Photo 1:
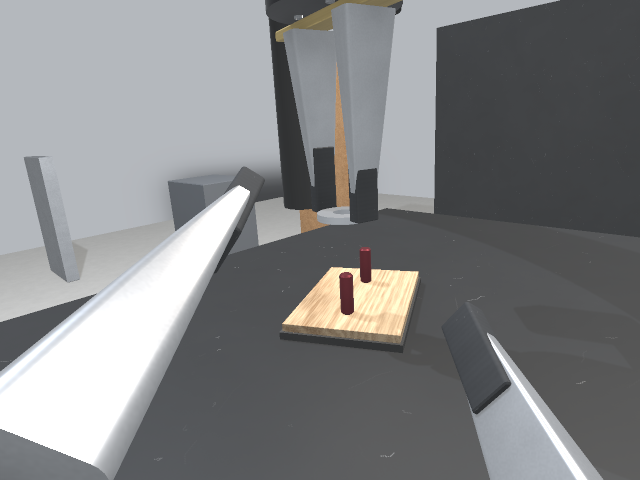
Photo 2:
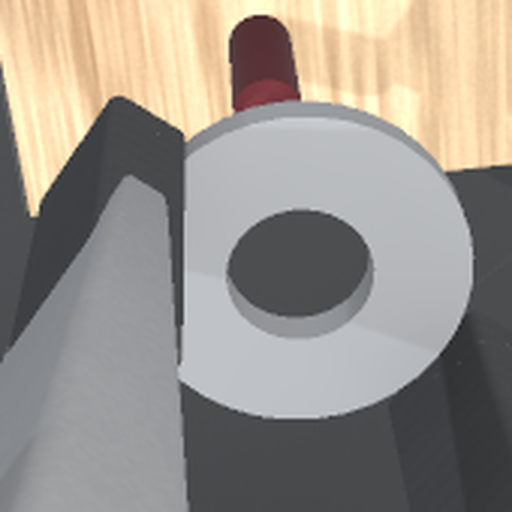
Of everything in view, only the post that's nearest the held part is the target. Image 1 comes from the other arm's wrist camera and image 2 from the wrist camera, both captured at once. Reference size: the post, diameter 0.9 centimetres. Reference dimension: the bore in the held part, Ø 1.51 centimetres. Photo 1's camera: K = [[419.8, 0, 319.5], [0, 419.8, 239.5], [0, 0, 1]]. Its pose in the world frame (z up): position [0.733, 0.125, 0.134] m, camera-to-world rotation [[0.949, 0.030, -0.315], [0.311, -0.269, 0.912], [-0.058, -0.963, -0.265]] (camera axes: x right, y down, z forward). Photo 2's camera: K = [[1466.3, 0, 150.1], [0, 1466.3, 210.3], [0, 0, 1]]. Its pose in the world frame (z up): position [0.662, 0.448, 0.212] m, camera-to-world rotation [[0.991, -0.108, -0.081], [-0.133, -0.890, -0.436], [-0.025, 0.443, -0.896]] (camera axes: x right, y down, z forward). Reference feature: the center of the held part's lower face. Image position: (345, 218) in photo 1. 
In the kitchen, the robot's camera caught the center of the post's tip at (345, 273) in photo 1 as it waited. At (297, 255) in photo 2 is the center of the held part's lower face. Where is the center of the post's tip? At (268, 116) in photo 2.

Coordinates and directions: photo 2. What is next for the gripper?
It's lined up and straight, so guide it straight on.
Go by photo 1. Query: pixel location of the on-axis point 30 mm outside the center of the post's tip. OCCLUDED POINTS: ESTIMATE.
(343, 229)
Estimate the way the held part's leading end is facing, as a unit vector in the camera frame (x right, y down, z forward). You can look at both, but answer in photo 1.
[0.06, 0.96, 0.26]
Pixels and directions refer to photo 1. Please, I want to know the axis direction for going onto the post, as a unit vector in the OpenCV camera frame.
[0.06, 0.96, 0.26]
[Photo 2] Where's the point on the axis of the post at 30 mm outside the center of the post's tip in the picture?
(281, 221)
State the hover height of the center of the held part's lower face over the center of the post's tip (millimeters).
37
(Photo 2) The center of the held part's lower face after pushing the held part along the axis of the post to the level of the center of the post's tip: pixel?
(278, 118)
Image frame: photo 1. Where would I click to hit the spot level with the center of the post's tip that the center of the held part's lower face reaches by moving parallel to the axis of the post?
(347, 274)
